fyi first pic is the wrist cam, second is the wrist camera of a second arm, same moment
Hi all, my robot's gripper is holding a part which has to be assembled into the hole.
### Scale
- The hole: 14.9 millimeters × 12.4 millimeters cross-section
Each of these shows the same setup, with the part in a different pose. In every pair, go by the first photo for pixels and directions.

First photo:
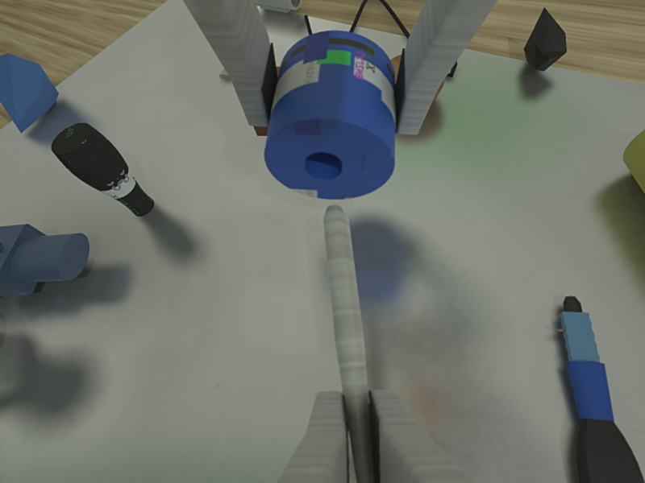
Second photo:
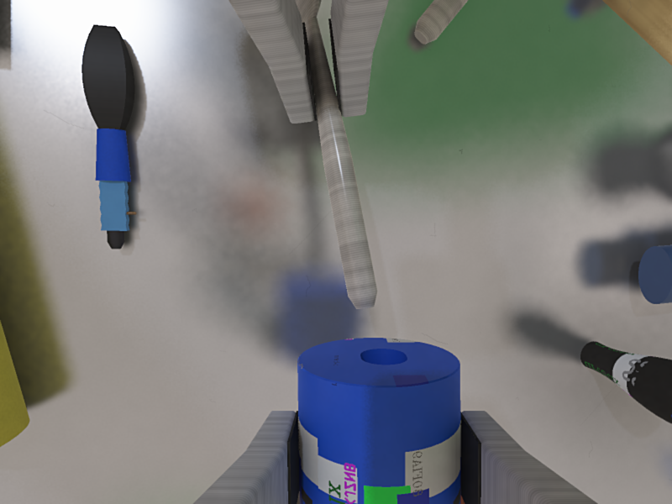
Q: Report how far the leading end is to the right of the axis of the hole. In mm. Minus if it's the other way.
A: 4.8
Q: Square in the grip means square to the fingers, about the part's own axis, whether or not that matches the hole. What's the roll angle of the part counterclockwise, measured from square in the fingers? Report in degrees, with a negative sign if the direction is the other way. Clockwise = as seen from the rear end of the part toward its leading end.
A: 30
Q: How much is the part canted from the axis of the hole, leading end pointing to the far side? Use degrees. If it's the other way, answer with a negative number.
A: -5
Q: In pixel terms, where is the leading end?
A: [334, 208]
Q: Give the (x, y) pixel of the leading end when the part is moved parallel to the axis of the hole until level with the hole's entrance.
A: [337, 177]

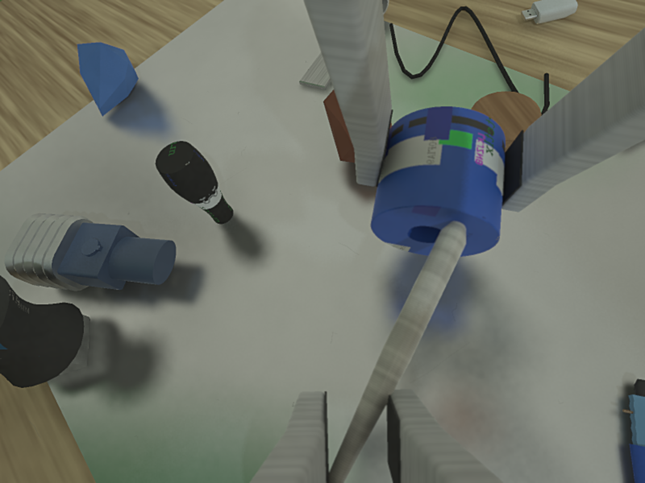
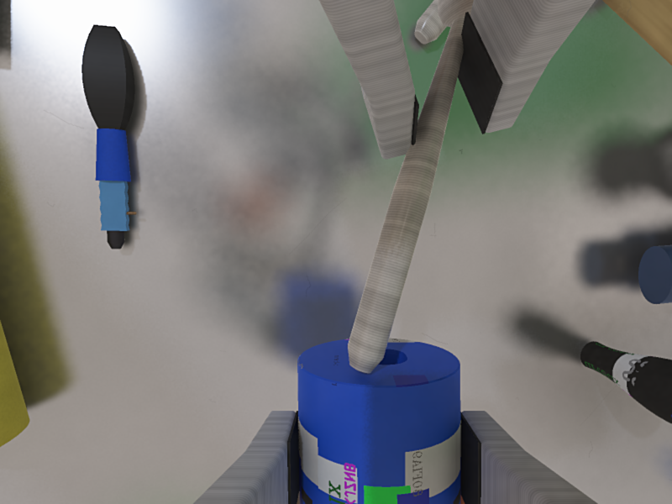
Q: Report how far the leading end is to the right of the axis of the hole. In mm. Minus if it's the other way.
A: 9.7
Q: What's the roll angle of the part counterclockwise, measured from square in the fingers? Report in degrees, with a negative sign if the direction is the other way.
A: 33
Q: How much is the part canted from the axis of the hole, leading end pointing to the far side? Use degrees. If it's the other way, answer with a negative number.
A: 0
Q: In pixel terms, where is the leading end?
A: [458, 226]
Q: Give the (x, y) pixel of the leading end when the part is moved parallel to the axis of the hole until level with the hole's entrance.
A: [459, 221]

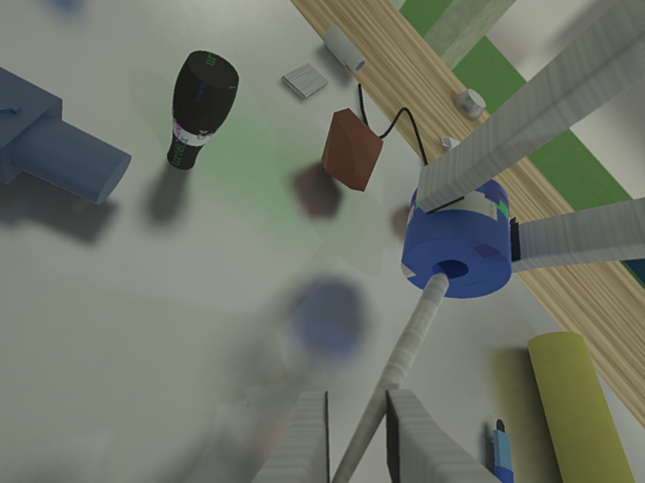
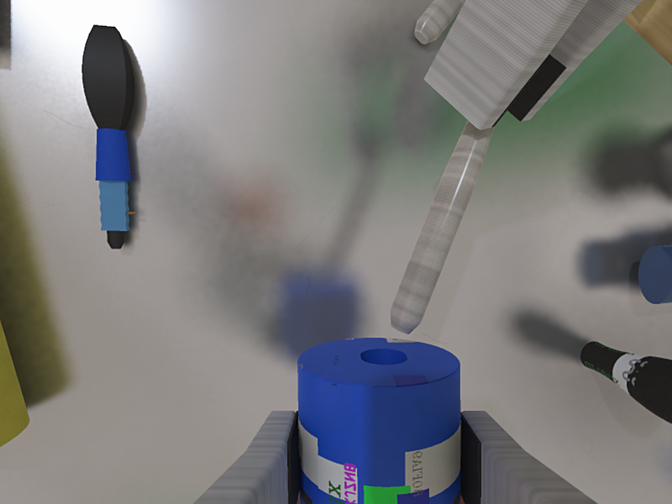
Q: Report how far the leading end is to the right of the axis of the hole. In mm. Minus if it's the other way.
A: -3.1
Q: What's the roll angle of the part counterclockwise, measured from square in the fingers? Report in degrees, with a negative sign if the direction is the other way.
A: -19
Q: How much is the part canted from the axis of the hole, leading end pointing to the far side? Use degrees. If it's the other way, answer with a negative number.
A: 18
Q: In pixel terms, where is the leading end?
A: [440, 278]
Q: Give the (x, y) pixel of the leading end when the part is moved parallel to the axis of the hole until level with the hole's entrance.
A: [442, 264]
